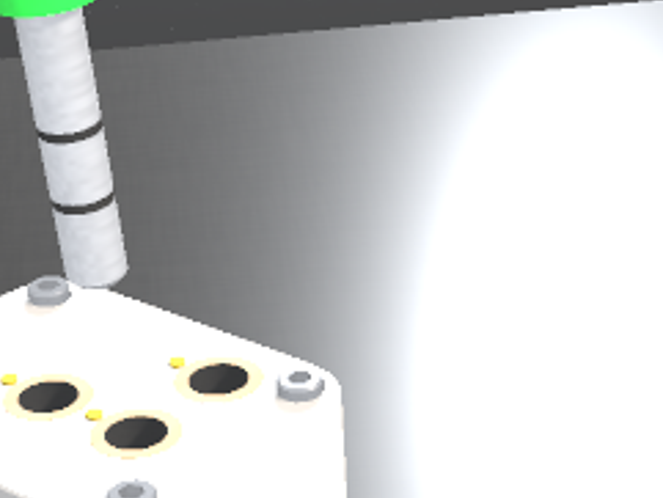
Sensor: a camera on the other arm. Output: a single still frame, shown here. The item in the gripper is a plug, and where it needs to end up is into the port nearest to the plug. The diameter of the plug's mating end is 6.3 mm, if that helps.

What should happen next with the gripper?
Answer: Tilt the plug's back end 2° to the right, pivoting on its tip. Move the plug 1.8 mm to the right and 0.7 mm further from the camera. Then guide it straight in.
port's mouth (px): (136,433)
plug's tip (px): (98,279)
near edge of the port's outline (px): (138,450)
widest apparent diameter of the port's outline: 64 px
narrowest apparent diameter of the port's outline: 34 px
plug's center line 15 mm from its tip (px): (72,144)
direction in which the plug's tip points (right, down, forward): [0.10, 0.77, 0.62]
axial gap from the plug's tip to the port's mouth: 19.3 mm
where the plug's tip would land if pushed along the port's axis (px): (120,438)
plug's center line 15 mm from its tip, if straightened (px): (79,142)
